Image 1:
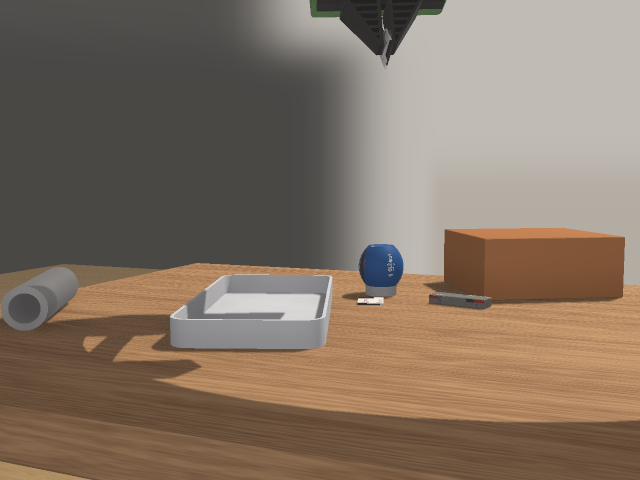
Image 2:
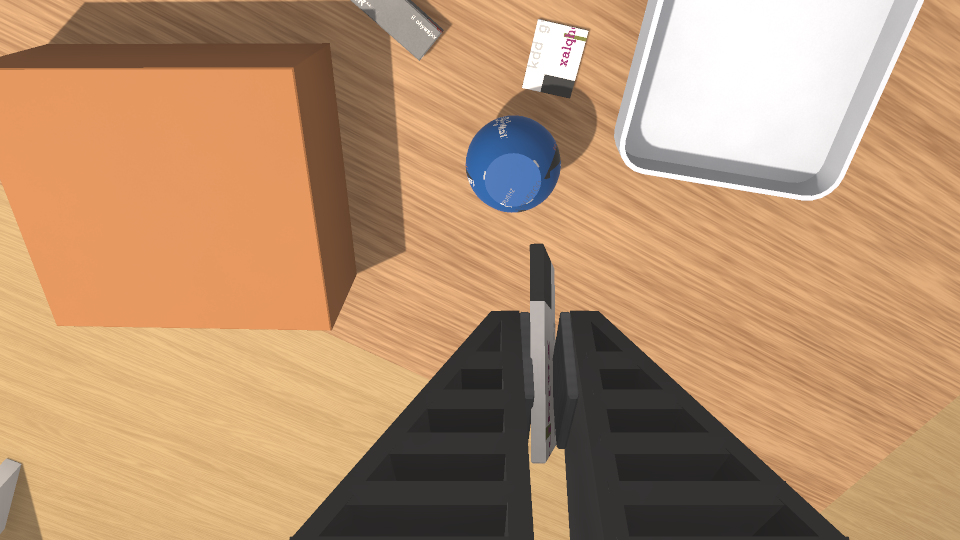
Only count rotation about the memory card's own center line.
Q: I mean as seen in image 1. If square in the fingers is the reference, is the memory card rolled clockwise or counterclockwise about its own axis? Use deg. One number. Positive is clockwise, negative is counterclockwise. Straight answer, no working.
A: 10

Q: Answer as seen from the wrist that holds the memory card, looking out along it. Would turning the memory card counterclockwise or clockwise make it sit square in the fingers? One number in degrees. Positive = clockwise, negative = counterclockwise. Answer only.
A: 10

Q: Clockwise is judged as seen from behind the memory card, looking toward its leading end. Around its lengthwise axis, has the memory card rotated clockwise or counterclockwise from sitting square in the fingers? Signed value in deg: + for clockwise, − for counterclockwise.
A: -10
